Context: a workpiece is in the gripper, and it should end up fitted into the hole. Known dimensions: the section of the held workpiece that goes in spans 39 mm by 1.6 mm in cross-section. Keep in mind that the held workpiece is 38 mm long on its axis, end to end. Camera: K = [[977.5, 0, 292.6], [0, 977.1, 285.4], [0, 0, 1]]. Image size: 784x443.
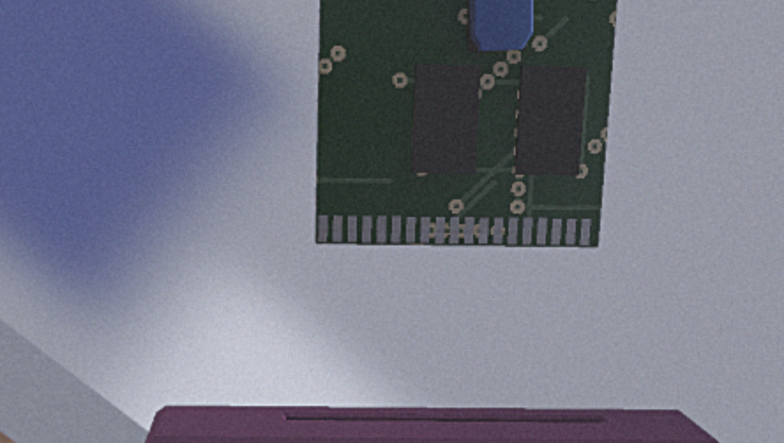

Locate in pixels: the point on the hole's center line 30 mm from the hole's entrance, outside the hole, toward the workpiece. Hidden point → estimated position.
(455, 176)
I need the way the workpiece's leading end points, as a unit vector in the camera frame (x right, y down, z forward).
[-0.02, 0.98, 0.20]
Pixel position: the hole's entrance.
(444, 417)
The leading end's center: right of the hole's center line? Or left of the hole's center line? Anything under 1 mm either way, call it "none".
none
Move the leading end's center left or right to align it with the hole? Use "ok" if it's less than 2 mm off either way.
ok
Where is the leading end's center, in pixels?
(456, 245)
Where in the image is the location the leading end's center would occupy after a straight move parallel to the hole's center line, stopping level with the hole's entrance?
(449, 378)
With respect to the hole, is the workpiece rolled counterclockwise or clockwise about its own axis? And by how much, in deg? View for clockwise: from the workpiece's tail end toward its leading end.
0 degrees
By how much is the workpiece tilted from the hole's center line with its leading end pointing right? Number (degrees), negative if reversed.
0
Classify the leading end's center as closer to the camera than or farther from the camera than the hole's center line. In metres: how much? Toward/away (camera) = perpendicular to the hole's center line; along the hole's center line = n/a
0.0173 m farther
